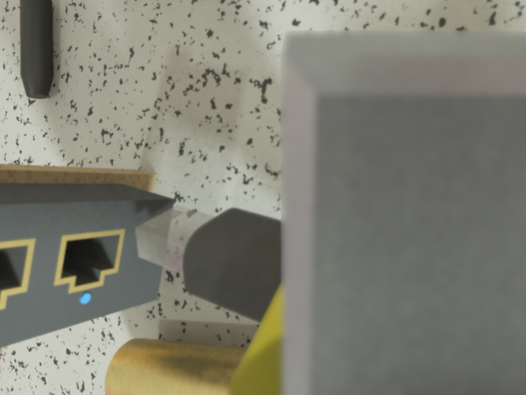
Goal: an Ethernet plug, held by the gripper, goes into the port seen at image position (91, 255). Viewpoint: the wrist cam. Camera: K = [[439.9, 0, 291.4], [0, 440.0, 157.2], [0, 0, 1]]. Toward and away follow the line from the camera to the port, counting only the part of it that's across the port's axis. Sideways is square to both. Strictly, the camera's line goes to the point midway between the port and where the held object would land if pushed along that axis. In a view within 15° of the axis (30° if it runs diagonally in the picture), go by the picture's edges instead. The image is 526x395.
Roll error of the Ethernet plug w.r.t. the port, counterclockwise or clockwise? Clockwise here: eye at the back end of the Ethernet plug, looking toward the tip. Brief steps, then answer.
Across its tip, its midline runs from (155, 210) to (160, 248)
Matched to the port, that would run from (161, 209) to (154, 250)
So it's rolled about 21° counterclockwise
Final answer: Counterclockwise

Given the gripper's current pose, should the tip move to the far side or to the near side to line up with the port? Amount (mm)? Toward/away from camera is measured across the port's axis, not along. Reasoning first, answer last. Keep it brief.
Tip at (157, 229), port at (91, 255)
Gap along the axis ≈ 7.5 mm
Pushed straight in, it lands at (132, 221)
Its miss has a component of 22.2 px to the far side
Scale that way ≈ 3.62 px/mm
Offset = 22.2 / 3.62 = 6.1 mm
Final answer: 6.1 mm to the near side

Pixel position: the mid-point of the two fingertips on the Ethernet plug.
(324, 264)

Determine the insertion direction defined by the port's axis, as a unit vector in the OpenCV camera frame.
[-0.87, -0.17, 0.47]

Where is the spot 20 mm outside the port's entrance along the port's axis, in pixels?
(165, 286)

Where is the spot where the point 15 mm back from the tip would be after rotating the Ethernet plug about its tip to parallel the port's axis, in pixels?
(214, 249)
